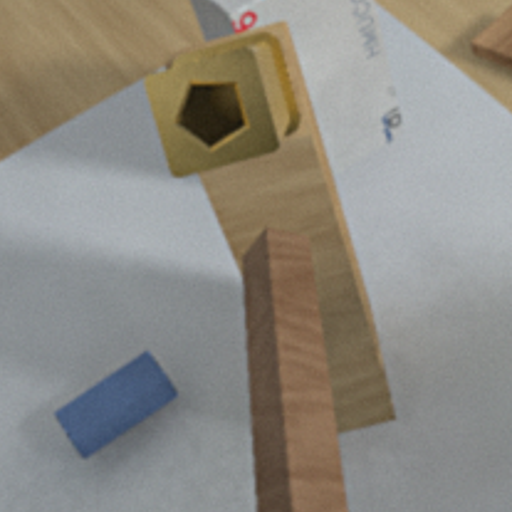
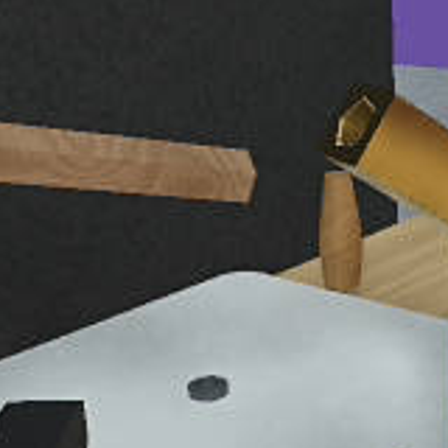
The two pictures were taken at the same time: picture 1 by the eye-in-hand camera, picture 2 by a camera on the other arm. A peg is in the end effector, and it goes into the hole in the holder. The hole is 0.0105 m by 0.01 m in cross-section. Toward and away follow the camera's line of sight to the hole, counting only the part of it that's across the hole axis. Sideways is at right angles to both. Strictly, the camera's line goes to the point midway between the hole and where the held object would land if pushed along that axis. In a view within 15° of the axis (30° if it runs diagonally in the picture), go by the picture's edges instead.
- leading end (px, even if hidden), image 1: (278, 253)
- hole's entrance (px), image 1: (211, 113)
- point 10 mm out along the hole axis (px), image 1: (204, 118)
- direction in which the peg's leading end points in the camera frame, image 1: [-0.09, -0.71, 0.70]
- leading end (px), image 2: (246, 178)
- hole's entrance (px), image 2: (354, 122)
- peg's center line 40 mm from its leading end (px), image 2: (27, 156)
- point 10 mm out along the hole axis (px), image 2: (317, 98)
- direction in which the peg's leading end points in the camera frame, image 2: [0.84, 0.05, 0.54]
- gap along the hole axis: 17.9 mm
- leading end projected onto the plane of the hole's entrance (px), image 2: (318, 219)
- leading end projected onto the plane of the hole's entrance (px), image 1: (283, 230)

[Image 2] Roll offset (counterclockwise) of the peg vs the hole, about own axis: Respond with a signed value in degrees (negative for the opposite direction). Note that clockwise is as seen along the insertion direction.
-15

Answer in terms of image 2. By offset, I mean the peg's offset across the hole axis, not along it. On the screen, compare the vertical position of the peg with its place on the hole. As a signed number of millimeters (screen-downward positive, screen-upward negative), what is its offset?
+20.1 mm

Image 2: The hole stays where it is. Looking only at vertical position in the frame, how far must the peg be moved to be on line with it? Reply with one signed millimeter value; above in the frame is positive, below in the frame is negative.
+20.1 mm
